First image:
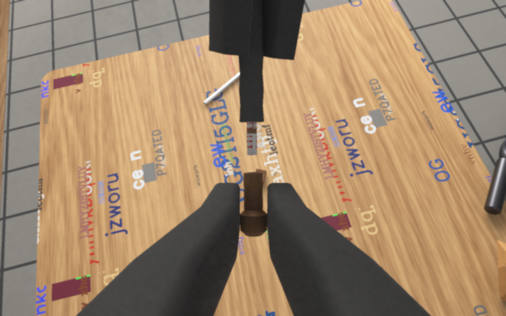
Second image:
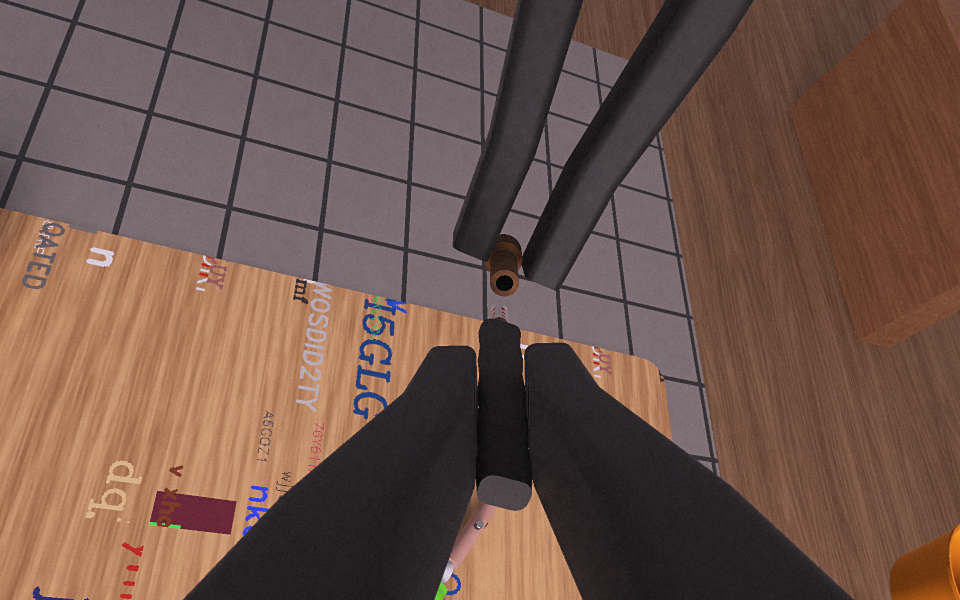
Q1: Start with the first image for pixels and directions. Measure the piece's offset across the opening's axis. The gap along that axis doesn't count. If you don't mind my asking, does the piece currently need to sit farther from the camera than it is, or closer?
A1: closer

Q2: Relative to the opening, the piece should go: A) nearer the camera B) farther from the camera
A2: A
